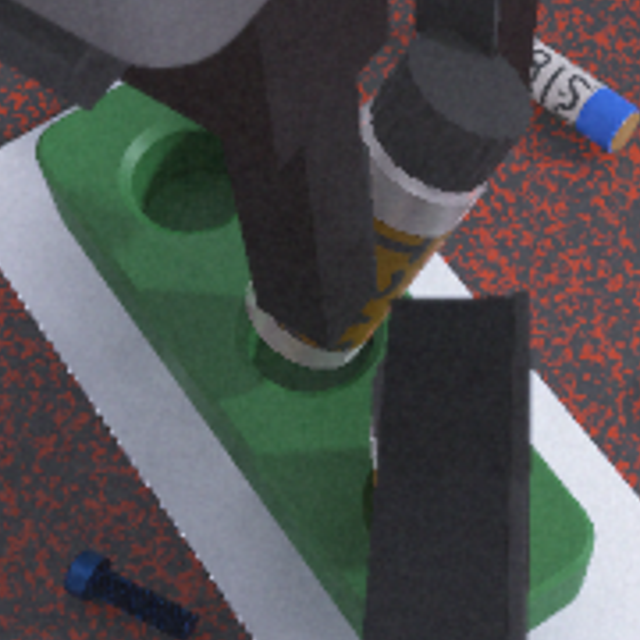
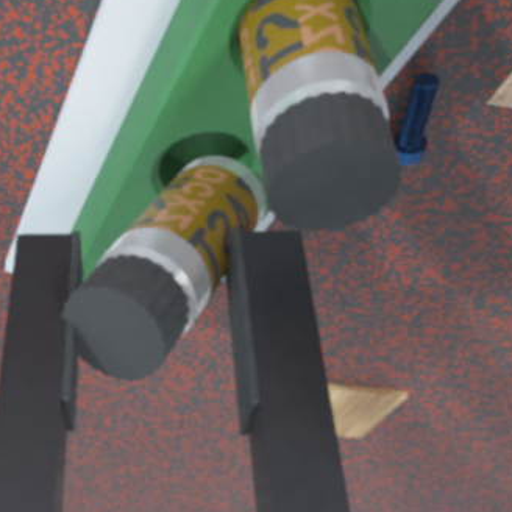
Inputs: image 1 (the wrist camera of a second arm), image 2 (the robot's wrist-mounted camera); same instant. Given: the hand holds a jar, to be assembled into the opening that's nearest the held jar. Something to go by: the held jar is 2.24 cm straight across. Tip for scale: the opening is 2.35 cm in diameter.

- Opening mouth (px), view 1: [309, 329]
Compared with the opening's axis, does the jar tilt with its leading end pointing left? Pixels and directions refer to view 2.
No
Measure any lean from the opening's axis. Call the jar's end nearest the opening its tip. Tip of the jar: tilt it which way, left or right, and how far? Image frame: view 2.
21.6° to the left
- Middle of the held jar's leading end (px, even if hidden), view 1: [300, 322]
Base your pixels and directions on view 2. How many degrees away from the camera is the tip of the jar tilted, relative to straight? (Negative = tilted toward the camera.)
22.7°
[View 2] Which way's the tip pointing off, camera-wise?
Away from the camera.
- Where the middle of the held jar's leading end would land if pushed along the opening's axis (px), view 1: [304, 345]
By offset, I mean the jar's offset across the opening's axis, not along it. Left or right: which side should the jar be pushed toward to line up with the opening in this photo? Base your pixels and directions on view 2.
left
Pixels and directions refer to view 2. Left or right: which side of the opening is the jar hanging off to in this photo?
right
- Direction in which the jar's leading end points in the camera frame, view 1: [-0.45, 0.49, 0.74]
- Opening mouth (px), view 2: [205, 174]
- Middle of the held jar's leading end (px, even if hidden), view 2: [221, 196]
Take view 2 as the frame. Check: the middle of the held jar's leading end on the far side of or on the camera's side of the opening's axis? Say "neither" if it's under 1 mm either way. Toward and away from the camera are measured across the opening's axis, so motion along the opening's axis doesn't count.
neither
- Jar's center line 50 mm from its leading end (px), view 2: [134, 306]
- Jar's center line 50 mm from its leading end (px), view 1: [437, 129]
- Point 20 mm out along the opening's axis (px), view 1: [300, 273]
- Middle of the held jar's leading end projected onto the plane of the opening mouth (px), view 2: [218, 171]
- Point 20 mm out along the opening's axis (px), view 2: [210, 234]
